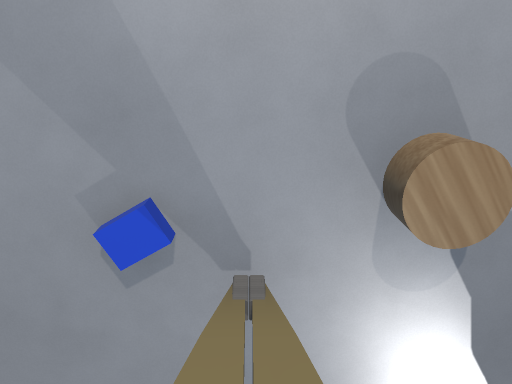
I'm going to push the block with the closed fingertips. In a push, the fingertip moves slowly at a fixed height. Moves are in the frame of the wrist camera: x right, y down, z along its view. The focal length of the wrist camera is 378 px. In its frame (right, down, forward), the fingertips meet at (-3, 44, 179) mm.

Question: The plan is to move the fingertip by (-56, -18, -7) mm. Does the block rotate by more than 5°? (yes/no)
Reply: yes
